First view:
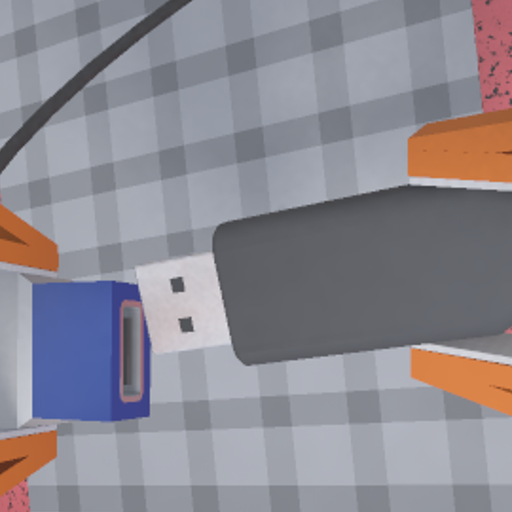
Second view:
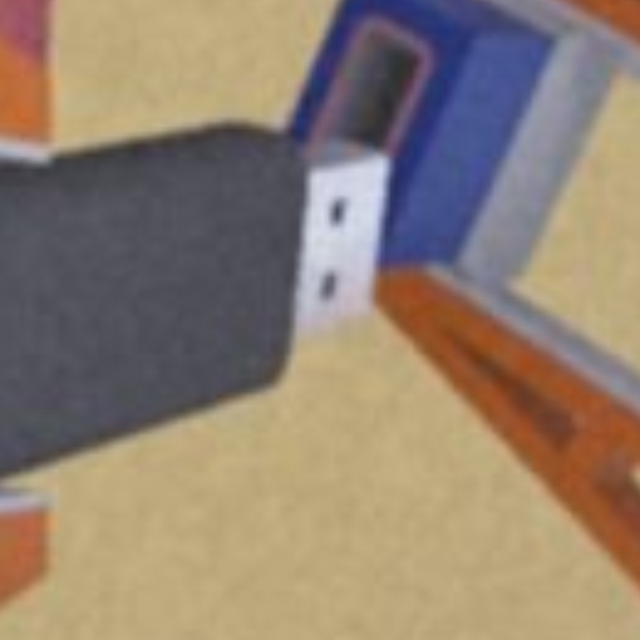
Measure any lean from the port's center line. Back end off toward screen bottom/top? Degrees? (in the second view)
Toward screen bottom, 6°

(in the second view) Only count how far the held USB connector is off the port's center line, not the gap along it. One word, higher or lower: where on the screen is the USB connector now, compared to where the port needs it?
lower

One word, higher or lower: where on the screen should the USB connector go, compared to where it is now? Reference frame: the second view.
higher

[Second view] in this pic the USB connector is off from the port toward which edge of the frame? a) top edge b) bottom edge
b

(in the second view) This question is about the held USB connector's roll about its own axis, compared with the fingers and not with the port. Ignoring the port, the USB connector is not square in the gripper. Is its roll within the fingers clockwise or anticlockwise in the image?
Clockwise

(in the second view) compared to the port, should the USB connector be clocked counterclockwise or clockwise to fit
clockwise

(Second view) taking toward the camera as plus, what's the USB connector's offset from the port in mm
+2.4 mm

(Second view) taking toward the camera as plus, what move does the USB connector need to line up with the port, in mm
-2.4 mm

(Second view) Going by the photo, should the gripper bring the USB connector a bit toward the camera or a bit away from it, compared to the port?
A bit away from the camera, 2.4 mm.

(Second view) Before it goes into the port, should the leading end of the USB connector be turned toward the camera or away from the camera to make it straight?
away

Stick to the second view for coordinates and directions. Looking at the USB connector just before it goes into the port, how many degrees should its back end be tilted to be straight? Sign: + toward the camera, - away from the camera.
+4°
